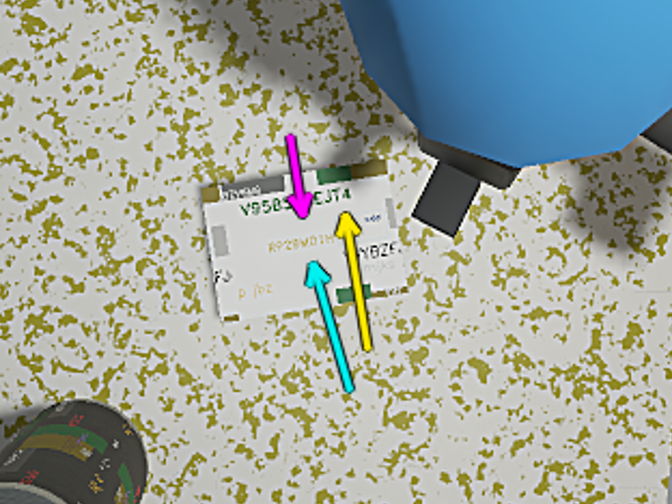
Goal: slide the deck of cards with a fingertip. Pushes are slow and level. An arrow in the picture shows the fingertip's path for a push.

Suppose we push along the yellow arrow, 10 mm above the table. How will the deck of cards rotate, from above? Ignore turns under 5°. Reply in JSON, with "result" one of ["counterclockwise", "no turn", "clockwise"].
{"result": "counterclockwise"}
